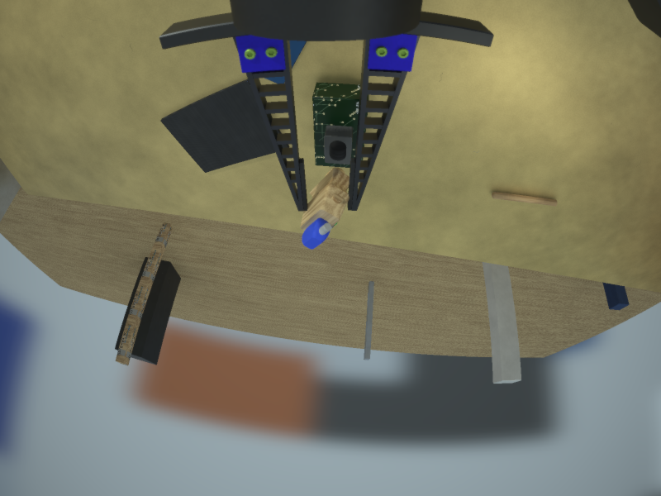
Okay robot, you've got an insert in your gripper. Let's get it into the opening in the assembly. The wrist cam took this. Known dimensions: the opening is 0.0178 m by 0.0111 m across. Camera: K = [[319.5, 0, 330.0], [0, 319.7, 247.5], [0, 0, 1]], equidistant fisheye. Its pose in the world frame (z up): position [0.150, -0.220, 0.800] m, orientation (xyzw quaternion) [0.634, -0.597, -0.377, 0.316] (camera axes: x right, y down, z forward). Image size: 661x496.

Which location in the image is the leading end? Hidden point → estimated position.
(335, 175)
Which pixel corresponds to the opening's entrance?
(337, 150)
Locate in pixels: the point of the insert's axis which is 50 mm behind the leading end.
(313, 239)
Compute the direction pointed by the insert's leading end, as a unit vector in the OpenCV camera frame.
[0.24, -0.83, 0.50]
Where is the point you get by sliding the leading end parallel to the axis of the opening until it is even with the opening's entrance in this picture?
(337, 155)
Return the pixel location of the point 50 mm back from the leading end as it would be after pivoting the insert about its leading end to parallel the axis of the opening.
(326, 241)
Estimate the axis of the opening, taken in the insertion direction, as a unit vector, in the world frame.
[0.00, 0.00, -1.00]
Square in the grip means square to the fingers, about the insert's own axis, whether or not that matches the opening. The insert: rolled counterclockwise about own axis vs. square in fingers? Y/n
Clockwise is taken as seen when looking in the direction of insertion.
No
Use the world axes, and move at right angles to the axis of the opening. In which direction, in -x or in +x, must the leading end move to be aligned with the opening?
+x
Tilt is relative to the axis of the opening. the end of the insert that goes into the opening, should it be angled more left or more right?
left
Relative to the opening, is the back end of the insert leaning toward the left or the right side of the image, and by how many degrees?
Toward the left side, 8.2 degrees
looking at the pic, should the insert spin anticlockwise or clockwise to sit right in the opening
anticlockwise
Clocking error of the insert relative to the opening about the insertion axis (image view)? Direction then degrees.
CW 31.5 deg
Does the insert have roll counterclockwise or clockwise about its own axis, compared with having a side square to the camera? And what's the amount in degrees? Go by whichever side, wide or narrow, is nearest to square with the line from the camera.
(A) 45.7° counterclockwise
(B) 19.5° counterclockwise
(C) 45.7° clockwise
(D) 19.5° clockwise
D
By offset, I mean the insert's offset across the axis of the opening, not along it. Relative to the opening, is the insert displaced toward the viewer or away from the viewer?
Away from the viewer
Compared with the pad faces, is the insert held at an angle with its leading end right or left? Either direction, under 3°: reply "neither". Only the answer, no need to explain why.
Right
